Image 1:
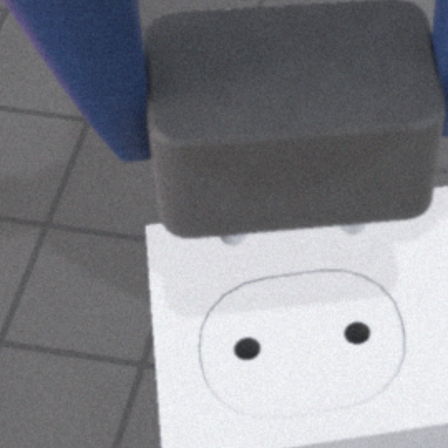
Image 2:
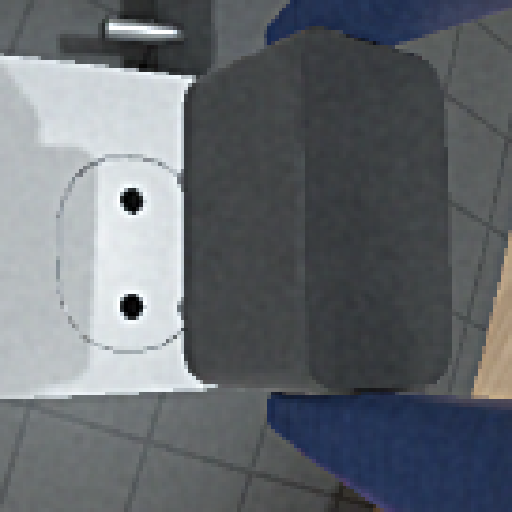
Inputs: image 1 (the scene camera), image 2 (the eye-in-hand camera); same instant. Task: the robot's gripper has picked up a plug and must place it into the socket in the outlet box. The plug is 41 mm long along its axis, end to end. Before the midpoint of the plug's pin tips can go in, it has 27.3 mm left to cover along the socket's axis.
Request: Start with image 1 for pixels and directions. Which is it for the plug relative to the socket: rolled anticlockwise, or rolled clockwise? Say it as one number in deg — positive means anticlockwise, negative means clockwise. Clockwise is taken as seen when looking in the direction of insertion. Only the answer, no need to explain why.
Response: -1
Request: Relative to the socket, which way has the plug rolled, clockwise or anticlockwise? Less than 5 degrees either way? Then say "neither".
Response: neither
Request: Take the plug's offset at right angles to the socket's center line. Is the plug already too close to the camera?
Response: No
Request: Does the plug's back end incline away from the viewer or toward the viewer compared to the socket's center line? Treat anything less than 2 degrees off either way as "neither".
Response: toward
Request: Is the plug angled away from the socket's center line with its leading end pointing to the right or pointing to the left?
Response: left
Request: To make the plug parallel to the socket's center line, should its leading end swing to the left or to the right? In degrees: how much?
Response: right, 3 degrees
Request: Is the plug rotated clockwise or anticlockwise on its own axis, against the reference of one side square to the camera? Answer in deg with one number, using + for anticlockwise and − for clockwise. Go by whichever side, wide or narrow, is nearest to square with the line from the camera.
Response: 6
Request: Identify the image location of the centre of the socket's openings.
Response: (302, 340)
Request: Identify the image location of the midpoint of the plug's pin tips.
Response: (293, 230)
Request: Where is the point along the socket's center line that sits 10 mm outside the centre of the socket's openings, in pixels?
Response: (300, 309)
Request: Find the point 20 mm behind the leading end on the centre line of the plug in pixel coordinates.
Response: (293, 156)
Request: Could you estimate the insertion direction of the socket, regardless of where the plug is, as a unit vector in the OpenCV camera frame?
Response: [-0.03, 0.63, 0.77]
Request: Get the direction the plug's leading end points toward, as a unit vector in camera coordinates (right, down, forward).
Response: [-0.08, 0.60, 0.79]
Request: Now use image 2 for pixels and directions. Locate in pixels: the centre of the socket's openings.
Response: (132, 253)
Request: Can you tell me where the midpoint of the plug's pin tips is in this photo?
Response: (188, 244)
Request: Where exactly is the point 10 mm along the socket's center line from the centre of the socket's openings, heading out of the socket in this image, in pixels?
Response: (157, 250)
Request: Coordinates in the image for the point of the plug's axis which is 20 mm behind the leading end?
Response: (269, 230)
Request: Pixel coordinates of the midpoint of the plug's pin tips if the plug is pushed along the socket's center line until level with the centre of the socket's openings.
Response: (113, 252)
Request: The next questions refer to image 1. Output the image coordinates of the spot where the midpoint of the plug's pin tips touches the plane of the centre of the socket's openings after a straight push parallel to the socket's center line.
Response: (300, 322)
